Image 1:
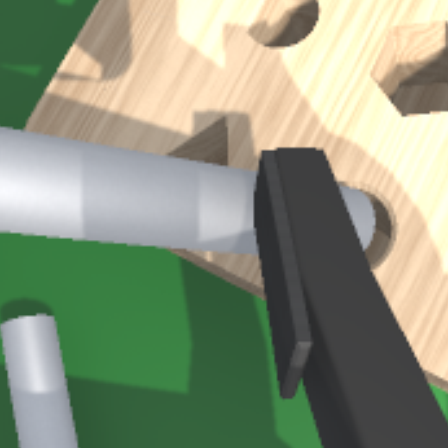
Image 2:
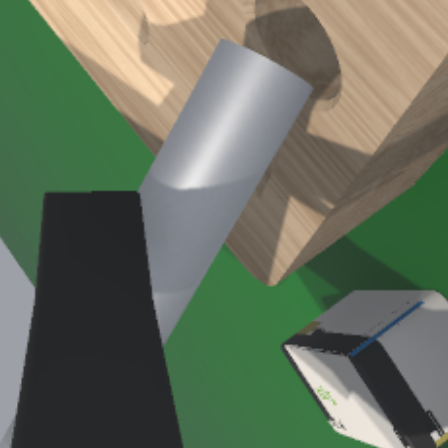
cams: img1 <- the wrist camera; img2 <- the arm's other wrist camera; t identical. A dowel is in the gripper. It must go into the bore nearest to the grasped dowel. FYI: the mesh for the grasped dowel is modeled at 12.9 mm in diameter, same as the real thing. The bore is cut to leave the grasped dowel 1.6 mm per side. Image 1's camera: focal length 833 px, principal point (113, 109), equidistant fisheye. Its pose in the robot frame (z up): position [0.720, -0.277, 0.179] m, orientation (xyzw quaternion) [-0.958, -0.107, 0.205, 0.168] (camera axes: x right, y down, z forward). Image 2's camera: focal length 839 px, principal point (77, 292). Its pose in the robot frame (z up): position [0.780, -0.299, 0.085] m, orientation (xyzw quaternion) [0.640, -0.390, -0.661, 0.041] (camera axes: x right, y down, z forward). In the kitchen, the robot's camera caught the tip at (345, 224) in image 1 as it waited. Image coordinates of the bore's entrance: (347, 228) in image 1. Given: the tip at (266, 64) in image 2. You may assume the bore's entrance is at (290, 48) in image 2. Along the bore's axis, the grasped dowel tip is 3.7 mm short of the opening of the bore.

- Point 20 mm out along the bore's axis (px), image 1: (334, 199)
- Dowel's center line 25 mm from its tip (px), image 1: (244, 211)
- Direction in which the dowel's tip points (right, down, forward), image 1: [0.81, 0.17, 0.56]
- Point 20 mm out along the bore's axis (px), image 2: (159, 137)
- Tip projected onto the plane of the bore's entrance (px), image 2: (290, 48)
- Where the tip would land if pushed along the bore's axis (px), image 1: (347, 228)

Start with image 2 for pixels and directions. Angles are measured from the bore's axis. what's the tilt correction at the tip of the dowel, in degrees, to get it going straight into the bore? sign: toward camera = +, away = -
-20°

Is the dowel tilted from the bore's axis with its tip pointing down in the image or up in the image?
Up

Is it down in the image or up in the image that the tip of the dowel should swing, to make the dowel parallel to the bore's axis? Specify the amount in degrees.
28 degrees down

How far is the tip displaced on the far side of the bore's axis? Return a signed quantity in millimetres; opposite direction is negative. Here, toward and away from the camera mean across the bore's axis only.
0.0
